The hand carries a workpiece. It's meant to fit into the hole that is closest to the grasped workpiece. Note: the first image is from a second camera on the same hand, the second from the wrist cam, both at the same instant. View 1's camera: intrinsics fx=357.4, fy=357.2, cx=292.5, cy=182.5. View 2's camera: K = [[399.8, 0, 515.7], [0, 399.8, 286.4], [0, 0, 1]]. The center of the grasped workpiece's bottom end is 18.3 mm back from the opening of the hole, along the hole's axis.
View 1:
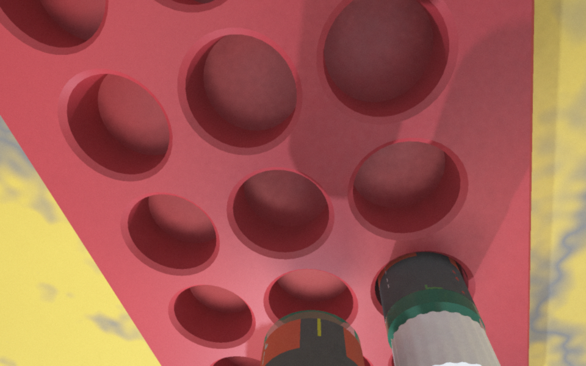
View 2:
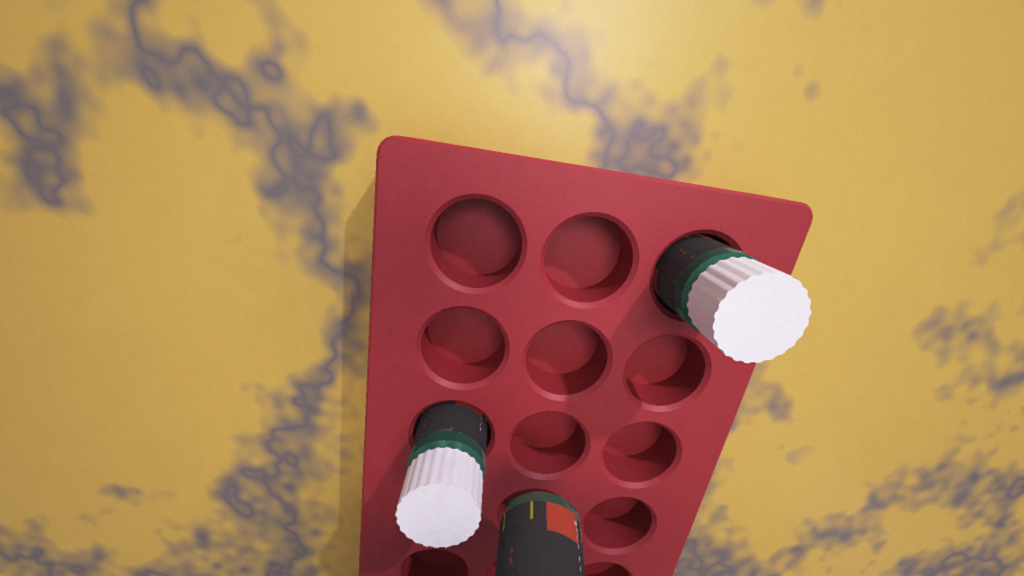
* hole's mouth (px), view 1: [310, 305]
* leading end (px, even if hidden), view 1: [311, 342]
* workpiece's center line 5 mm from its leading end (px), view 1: [312, 360]
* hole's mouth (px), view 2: [548, 446]
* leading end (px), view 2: [539, 513]
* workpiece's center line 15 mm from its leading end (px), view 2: [539, 571]
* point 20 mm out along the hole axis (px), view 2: [557, 499]
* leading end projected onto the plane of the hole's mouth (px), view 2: [534, 464]
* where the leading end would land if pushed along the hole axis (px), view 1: [315, 284]
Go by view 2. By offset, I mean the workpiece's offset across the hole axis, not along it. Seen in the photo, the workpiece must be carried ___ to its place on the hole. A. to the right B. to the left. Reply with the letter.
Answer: A
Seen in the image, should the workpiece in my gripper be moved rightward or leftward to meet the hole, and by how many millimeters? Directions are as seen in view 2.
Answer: Rightward, 5.1 mm
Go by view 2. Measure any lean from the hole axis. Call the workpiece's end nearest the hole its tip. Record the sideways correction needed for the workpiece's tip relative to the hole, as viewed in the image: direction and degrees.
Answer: Left, 6°
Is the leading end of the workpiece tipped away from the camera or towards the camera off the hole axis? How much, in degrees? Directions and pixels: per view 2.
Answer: towards, 4°
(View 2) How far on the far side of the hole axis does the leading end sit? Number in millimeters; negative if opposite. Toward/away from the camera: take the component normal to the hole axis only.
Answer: 6.0
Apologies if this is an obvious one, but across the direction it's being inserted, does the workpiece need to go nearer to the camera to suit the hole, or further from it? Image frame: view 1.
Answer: further
